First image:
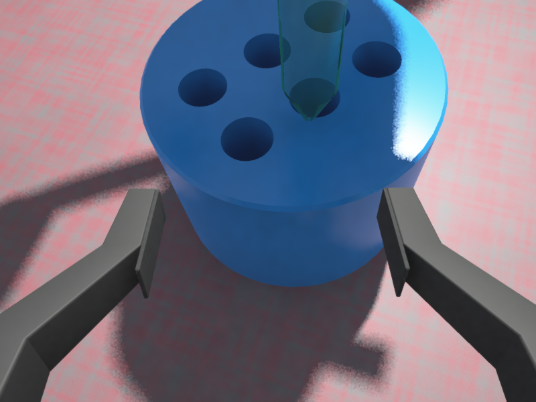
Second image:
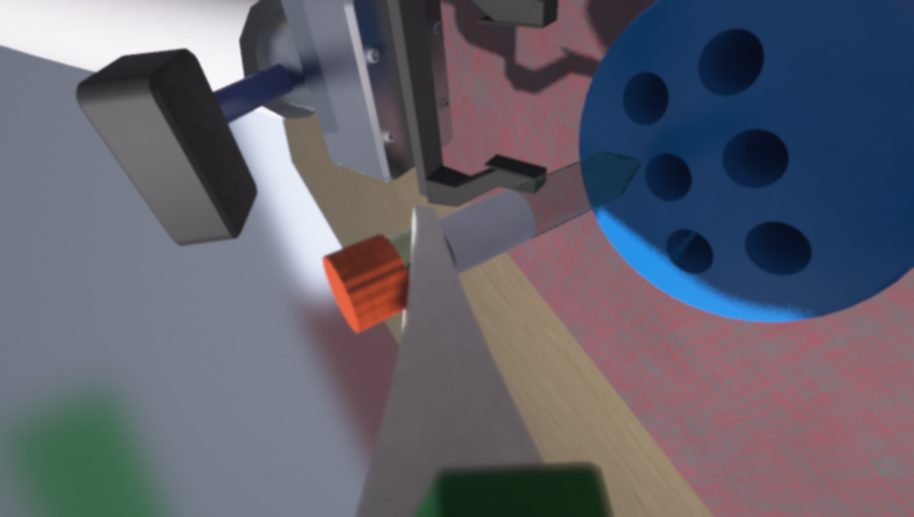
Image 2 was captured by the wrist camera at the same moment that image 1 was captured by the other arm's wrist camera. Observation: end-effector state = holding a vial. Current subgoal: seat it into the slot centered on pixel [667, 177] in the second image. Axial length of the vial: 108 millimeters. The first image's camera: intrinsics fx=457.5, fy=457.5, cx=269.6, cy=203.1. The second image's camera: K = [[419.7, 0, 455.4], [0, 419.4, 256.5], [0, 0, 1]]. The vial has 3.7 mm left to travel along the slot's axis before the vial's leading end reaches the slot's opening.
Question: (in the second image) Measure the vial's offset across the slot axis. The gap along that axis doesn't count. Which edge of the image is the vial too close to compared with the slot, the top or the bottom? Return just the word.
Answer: top

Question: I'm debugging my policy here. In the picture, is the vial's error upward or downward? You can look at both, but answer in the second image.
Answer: Upward

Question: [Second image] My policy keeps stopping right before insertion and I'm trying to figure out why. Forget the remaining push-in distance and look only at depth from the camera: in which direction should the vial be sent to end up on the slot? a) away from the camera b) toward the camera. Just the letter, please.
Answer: b

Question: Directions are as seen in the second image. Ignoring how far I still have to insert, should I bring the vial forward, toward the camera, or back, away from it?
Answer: I should bring it forward.
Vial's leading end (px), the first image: (309, 115)
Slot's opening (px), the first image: (314, 97)
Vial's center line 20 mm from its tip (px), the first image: (310, 69)
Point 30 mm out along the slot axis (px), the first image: (317, 22)
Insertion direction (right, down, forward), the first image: [0.06, 0.46, 0.89]
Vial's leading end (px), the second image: (635, 163)
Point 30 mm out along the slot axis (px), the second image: (606, 207)
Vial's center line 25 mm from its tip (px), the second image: (584, 185)
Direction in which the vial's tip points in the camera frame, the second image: [0.83, -0.38, 0.42]
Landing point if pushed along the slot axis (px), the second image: (642, 160)
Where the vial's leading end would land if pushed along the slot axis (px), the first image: (309, 123)
